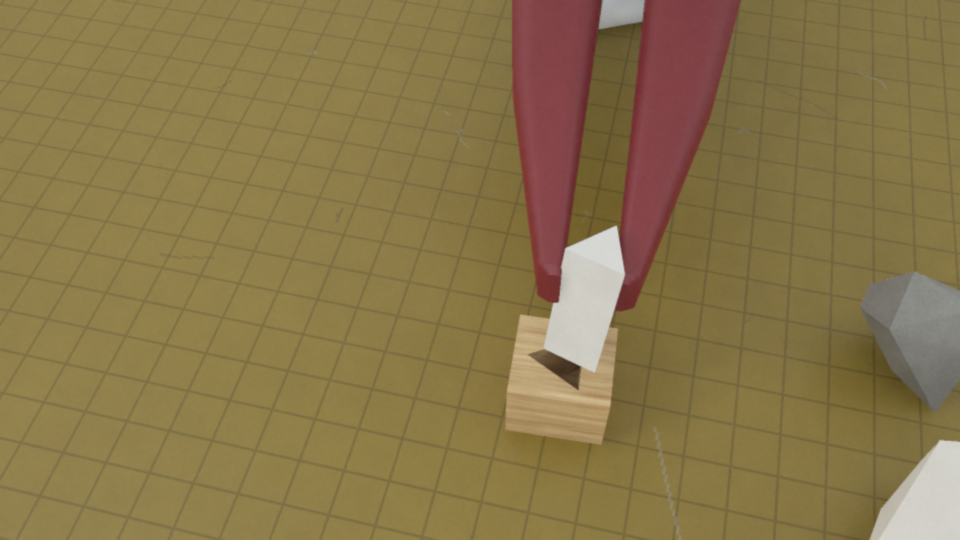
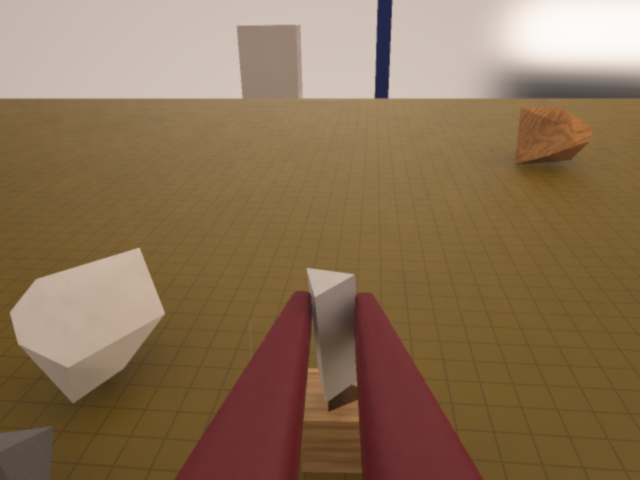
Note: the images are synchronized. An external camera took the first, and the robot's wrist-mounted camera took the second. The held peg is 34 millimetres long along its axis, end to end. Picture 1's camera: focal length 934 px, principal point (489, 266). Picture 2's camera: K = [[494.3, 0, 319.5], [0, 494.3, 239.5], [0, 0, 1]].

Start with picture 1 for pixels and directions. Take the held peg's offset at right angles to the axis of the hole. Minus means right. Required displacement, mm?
2.3 mm
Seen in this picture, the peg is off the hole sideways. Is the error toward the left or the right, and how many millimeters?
Toward the right, 2.3 mm
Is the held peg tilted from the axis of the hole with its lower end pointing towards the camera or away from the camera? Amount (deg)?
towards, 4.8°
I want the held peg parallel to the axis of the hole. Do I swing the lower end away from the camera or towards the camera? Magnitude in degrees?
away, 4.8°
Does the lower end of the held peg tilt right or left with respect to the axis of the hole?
left
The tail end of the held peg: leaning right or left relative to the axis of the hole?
right
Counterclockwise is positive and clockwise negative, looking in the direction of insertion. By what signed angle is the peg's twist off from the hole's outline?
+11.4°
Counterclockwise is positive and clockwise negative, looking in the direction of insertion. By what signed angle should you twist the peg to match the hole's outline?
-11.4°
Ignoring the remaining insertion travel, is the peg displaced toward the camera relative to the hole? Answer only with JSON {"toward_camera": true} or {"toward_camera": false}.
{"toward_camera": false}
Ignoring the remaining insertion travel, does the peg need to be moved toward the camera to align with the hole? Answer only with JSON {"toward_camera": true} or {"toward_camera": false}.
{"toward_camera": true}
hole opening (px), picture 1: (563, 359)
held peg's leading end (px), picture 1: (575, 348)
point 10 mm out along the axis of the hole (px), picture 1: (566, 337)
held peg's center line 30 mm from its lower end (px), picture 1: (598, 263)
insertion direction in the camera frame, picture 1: [0.00, 0.58, 0.82]
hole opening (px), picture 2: (343, 393)
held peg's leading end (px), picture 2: (334, 382)
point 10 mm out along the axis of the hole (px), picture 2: (343, 364)
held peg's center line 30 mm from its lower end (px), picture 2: (326, 294)
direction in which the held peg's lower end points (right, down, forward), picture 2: [0.08, 0.86, 0.50]
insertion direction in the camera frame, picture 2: [0.02, 0.90, 0.43]
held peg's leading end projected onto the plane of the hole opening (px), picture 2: (335, 394)
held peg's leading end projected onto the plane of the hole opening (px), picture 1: (574, 358)
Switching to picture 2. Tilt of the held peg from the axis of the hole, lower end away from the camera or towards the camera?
away
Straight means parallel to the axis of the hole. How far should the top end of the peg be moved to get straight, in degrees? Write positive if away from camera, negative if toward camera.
+4.7°
